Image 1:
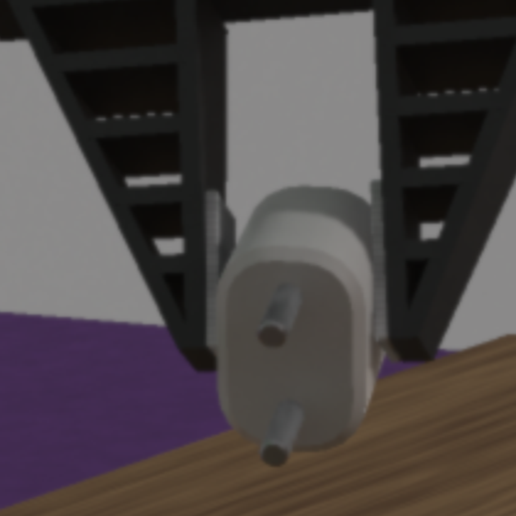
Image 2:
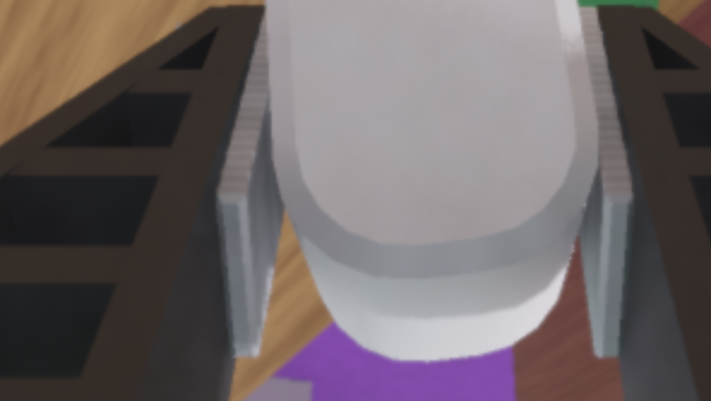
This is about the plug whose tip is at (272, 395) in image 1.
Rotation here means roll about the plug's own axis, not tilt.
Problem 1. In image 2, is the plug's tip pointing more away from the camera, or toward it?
away
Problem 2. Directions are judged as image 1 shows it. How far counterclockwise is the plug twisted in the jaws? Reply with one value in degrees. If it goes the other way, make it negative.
-6
